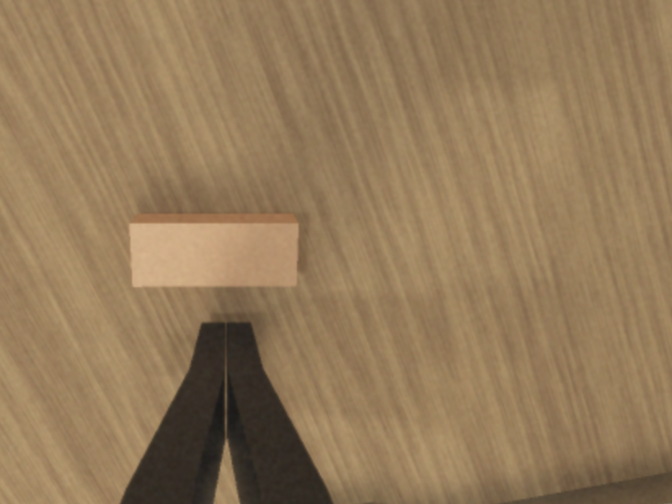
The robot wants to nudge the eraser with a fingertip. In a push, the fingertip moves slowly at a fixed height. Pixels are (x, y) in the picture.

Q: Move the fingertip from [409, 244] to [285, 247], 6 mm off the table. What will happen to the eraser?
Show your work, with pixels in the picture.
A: In the picture, it goes mostly left.
The center of mass is at [214, 249].
The push's line passes through the center of mass.
Pushing left, through the center of mass, slides it with almost no turn.
Answer: It slides along with almost no turn.
